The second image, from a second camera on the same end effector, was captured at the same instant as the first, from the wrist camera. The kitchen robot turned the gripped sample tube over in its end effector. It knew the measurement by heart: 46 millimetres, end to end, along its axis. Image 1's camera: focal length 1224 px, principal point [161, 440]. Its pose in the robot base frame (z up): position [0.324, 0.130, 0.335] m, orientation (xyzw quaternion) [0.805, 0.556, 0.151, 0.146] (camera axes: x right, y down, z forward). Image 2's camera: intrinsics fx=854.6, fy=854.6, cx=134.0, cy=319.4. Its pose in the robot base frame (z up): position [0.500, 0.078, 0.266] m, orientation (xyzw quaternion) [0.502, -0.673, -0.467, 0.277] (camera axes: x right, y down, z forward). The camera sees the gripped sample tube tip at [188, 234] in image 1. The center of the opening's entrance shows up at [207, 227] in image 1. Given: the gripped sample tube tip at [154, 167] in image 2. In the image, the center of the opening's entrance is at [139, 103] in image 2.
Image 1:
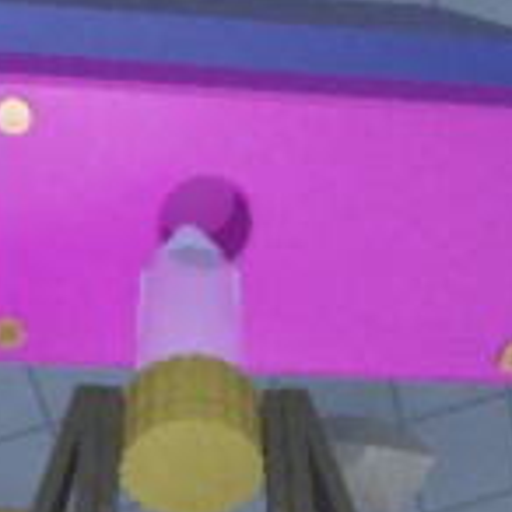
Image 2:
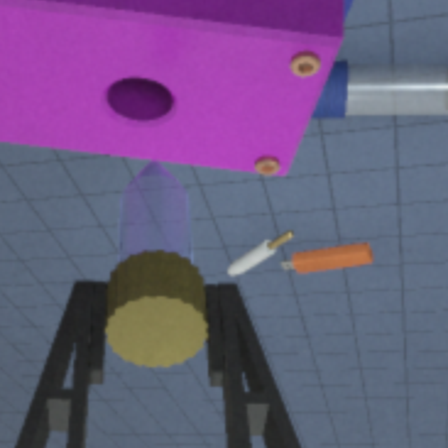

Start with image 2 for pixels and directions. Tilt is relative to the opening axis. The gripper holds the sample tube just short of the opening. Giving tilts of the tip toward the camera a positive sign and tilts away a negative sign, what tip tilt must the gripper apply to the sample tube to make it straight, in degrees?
+21°
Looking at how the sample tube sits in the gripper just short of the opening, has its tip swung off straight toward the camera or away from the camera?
Its tip has swung 21° away from the camera.
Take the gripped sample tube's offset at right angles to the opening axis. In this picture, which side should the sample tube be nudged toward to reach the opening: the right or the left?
It should be nudged toward the left.
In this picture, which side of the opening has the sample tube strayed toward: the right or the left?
It has strayed toward the right.
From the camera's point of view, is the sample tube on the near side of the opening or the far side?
The far side.
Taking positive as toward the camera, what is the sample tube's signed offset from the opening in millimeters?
-2.1 mm
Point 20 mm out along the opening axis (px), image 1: [224, 263]
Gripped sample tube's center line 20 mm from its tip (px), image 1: [190, 326]
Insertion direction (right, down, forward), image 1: [-0.08, -0.40, 0.91]
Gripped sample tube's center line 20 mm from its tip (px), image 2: [155, 231]
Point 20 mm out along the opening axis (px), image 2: [129, 187]
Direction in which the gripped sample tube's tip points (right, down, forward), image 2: [0.01, -0.70, 0.71]
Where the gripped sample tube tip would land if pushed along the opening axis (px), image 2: [159, 112]
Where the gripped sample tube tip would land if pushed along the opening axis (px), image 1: [179, 211]
